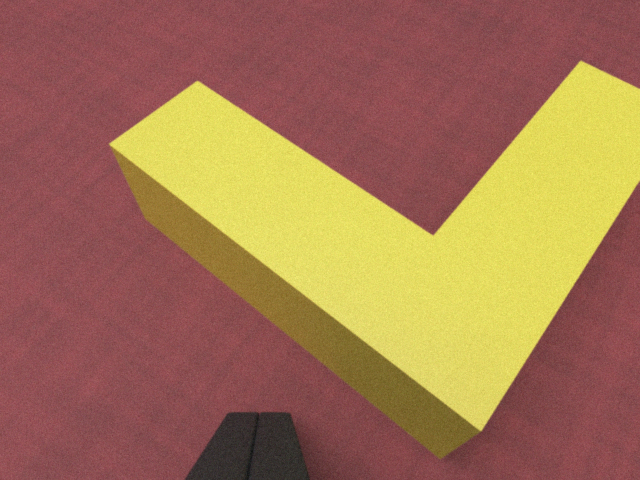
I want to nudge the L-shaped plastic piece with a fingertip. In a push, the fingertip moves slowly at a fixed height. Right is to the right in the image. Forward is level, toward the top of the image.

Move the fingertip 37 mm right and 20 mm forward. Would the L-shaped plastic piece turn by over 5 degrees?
Yes

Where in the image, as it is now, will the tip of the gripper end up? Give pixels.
(424, 337)

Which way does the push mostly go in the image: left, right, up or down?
right

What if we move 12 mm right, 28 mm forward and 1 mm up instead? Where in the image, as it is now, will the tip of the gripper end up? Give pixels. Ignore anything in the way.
(314, 305)
